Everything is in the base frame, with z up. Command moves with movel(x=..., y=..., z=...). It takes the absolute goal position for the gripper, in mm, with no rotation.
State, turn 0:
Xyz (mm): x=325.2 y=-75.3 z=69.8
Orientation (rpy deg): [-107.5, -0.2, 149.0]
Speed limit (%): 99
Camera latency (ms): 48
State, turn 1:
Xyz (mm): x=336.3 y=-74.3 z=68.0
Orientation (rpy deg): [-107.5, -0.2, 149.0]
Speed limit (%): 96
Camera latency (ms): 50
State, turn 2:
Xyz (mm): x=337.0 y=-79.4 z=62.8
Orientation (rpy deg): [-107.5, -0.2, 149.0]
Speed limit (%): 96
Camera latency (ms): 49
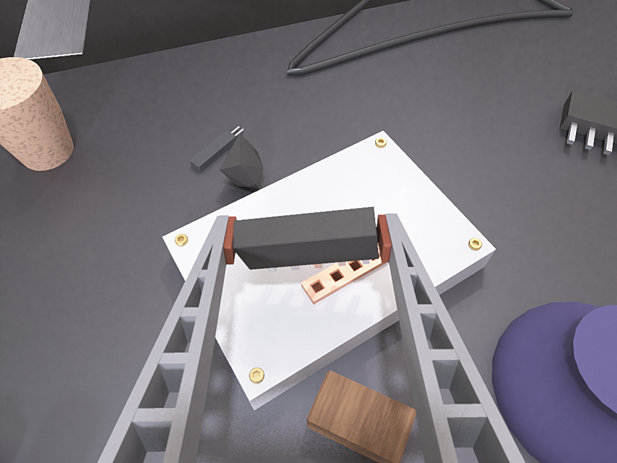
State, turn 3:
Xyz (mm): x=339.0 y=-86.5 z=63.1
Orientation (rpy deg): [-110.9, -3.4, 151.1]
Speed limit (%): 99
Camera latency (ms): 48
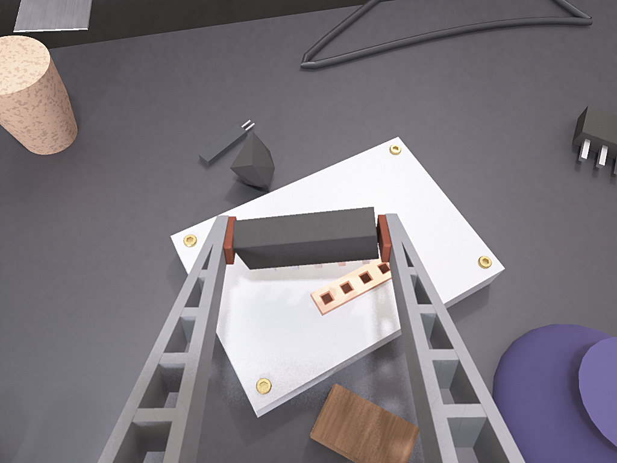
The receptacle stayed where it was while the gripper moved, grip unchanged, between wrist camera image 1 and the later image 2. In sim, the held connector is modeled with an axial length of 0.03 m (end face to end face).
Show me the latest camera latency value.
48 ms
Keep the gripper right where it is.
movel(x=339.0, y=-86.5, z=63.1)
